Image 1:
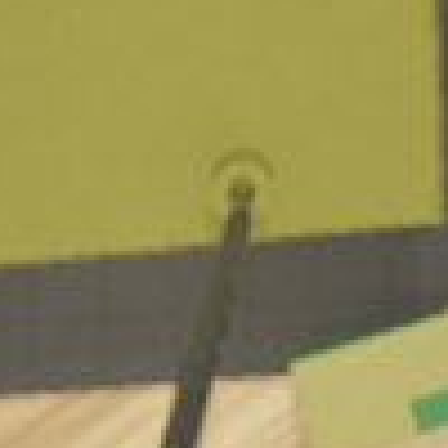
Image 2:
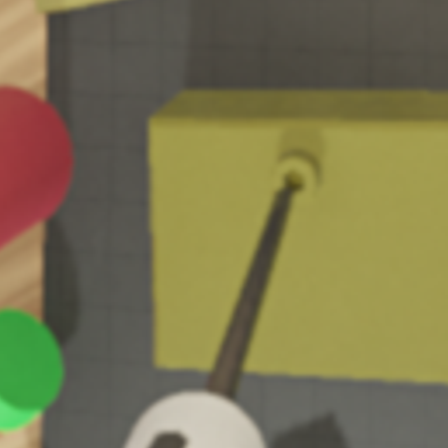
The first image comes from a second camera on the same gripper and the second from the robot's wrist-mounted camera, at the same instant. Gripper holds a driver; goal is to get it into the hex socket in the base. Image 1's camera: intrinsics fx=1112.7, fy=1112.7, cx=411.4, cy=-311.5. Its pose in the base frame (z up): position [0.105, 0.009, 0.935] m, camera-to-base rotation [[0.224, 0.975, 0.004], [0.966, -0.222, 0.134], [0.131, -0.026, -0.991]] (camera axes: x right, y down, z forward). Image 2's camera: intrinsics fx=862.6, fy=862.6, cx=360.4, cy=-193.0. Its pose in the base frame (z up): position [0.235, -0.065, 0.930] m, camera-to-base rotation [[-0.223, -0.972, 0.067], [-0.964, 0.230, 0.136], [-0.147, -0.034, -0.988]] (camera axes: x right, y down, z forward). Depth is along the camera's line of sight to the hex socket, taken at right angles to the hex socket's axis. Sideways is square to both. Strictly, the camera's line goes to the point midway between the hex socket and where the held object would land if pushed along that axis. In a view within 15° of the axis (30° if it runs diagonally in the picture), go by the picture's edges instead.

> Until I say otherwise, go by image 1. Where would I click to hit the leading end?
[240, 215]

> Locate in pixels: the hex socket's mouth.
[241, 193]

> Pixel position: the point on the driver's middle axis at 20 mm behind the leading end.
[223, 280]

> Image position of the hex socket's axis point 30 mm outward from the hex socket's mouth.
[237, 291]

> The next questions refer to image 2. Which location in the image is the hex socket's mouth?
[293, 182]

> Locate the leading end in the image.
[284, 195]

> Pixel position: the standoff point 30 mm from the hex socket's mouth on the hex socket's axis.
[252, 254]

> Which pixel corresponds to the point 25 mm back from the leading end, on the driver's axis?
[262, 262]

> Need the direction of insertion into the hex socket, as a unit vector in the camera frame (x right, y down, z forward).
[0.15, 0.03, 0.99]

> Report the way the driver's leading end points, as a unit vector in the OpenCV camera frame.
[0.06, 0.01, 1.00]

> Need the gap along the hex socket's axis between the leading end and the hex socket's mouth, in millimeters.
7.2

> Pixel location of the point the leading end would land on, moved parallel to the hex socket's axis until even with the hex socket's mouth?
[293, 181]

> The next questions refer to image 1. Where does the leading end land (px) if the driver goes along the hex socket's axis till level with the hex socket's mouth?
[241, 195]

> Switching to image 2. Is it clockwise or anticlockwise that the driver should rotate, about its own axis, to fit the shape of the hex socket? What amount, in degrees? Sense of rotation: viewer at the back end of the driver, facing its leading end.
Can't tell exactly from this view: probably between 14 degrees clockwise and 26 degrees anticlockwise. A closer look or another angle would help.

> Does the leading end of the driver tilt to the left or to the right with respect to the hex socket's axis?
Left
